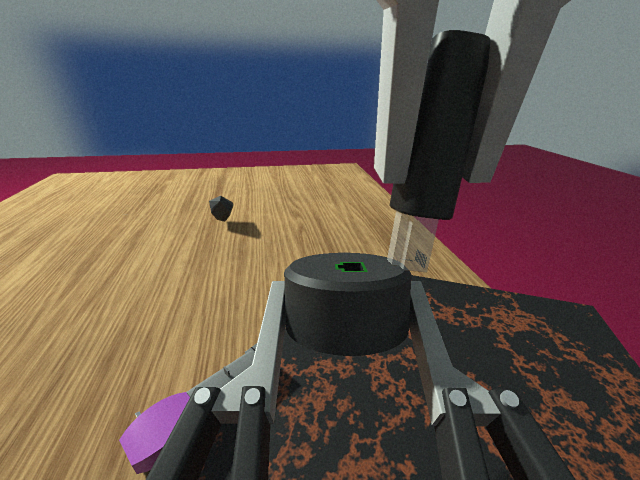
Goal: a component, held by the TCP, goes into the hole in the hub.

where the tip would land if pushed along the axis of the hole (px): (406, 293)
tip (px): (407, 264)
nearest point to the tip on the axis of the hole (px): (353, 244)
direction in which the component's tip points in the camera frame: [-0.13, 0.96, 0.23]
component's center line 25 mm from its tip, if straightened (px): (411, 175)
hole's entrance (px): (353, 266)
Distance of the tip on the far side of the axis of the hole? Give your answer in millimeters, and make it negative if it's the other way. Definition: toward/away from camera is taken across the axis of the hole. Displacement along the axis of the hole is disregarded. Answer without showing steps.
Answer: -28
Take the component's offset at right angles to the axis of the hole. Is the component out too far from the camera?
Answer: No
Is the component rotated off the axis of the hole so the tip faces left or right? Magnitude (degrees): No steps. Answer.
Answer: 8° left
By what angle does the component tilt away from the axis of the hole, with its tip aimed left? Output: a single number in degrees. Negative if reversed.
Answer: 8
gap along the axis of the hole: 9 mm
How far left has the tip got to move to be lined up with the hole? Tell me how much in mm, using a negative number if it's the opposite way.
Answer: 18
